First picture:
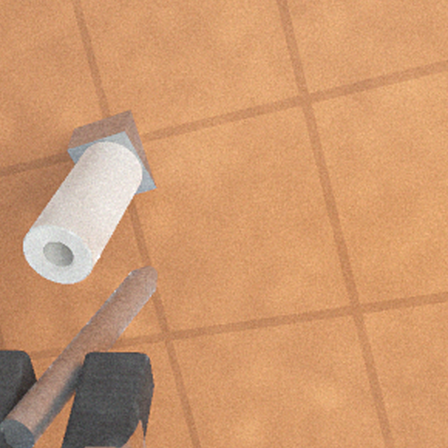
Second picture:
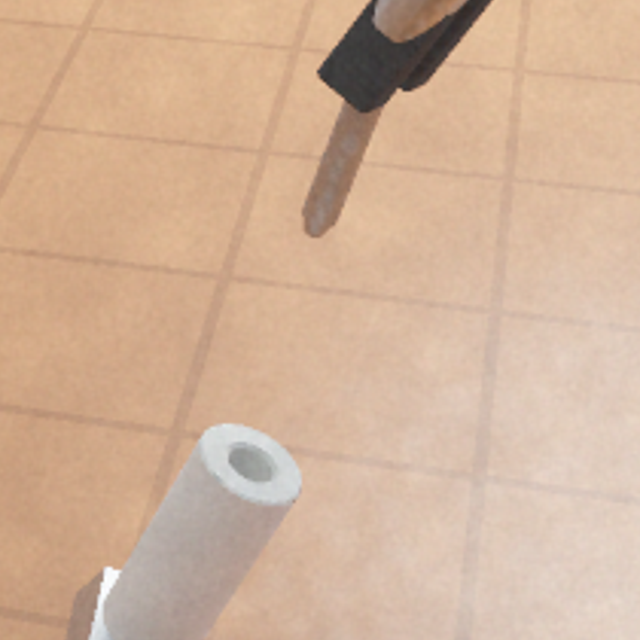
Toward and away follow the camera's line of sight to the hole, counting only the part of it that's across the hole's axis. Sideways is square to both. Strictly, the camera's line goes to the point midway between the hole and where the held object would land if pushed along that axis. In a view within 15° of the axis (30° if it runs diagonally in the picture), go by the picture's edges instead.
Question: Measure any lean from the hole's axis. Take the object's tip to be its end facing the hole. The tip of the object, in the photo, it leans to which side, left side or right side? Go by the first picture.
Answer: right

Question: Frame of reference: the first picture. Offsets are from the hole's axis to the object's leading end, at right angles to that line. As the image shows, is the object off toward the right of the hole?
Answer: Yes

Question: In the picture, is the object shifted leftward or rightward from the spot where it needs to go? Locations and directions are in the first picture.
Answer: It's shifted rightward.

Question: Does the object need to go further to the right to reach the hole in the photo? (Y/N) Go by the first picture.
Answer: N

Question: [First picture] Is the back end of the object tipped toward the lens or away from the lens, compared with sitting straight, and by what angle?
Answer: Toward the lens, 2°

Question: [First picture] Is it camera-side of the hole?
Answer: Yes.

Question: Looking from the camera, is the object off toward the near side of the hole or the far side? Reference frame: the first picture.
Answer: Near side
